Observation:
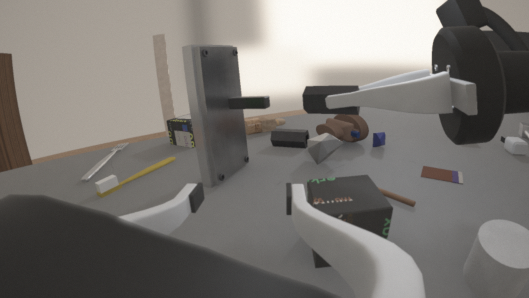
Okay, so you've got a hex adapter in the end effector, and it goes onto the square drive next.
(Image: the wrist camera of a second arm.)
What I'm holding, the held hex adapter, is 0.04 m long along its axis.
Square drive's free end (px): (267, 102)
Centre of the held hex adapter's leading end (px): (306, 99)
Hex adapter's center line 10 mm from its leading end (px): (319, 99)
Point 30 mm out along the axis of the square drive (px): (304, 101)
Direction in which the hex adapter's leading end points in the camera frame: [-0.88, -0.07, 0.47]
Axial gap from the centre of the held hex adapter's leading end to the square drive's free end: 2.9 cm
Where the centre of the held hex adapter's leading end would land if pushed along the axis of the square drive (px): (272, 100)
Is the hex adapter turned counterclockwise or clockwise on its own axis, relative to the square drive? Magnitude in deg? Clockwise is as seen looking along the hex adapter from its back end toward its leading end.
0.0°
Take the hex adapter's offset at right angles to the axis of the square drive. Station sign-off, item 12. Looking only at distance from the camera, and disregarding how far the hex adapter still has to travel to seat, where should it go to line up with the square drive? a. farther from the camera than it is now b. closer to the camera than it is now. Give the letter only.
b
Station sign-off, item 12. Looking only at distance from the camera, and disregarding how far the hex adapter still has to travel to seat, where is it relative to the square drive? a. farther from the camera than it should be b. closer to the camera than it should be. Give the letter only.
a
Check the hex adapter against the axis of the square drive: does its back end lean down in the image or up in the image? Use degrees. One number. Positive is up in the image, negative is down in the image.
0.3
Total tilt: 2.3°
